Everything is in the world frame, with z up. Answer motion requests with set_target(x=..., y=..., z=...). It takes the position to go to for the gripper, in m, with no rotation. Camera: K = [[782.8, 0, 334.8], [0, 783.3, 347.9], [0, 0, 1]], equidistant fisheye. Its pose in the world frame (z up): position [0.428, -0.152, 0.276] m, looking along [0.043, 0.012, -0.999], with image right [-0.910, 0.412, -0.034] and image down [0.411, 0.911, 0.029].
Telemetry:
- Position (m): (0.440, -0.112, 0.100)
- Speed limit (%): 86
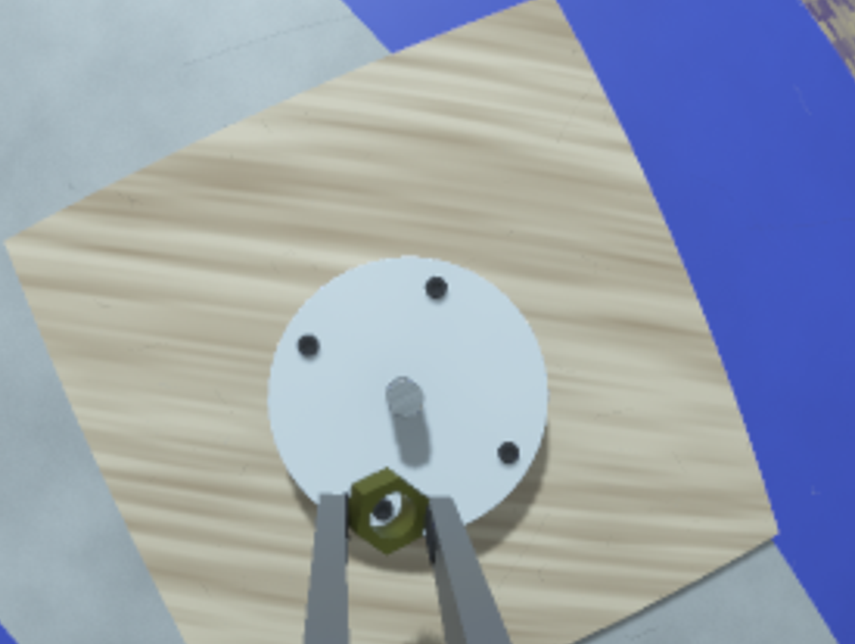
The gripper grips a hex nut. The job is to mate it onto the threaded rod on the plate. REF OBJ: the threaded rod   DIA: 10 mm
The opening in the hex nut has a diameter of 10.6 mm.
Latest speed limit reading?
86%
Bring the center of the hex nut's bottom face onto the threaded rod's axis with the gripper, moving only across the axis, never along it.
set_target(x=0.424, y=-0.129, z=0.100)
